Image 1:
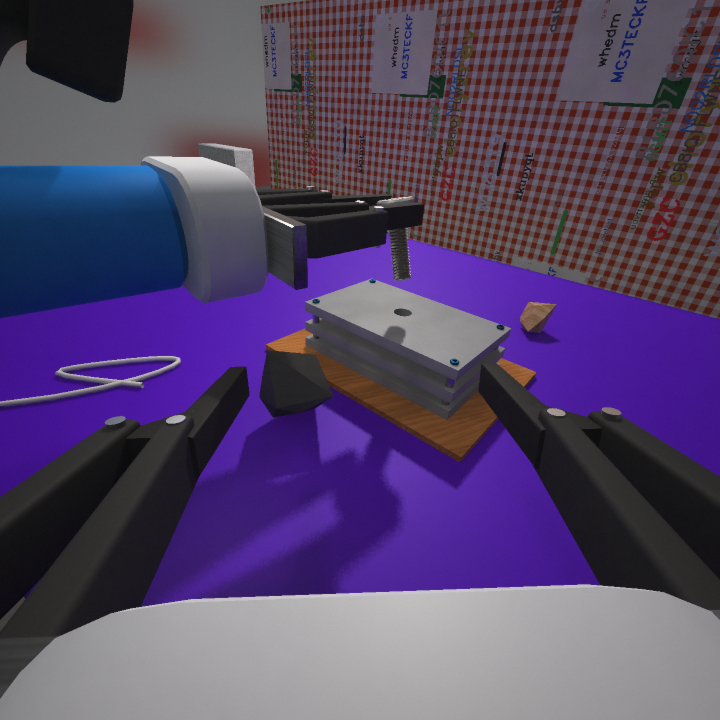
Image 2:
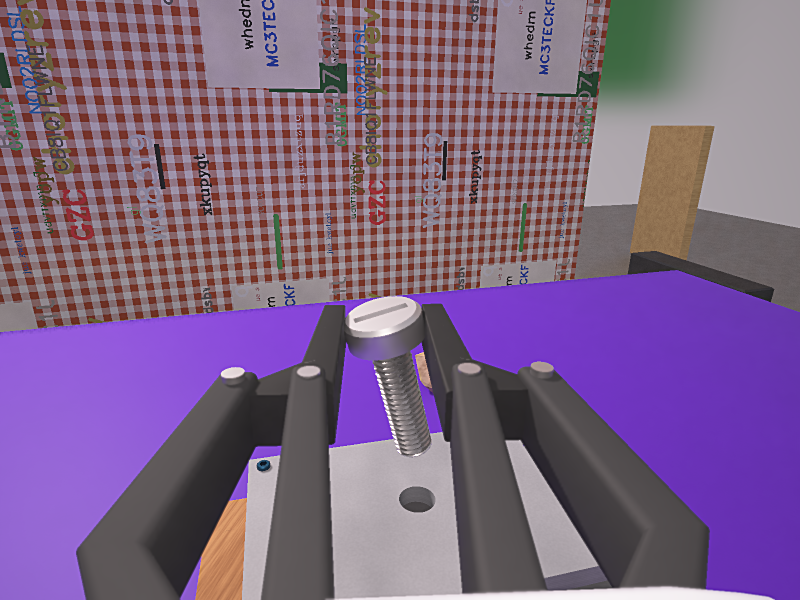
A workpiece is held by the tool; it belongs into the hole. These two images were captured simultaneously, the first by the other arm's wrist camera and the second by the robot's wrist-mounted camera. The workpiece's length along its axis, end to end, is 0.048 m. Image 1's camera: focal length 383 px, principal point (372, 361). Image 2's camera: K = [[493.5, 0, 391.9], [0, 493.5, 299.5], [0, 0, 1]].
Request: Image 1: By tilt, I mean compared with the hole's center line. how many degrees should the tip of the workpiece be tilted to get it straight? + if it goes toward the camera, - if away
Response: -6°
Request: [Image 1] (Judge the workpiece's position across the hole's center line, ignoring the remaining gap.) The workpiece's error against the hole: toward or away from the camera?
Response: Toward
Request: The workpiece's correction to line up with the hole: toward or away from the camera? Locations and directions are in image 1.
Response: Away
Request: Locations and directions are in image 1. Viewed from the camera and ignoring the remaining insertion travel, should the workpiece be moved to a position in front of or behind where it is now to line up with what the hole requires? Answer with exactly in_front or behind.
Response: behind
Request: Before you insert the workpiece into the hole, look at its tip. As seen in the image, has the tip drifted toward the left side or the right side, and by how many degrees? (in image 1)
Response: The right side, 12 degrees
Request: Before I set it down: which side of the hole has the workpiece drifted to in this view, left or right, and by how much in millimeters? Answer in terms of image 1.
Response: Left, 3 millimeters
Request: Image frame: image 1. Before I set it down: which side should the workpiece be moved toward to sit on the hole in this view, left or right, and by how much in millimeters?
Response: Right, 3 millimeters
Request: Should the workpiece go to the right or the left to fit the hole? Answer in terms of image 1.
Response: It should go to the right.
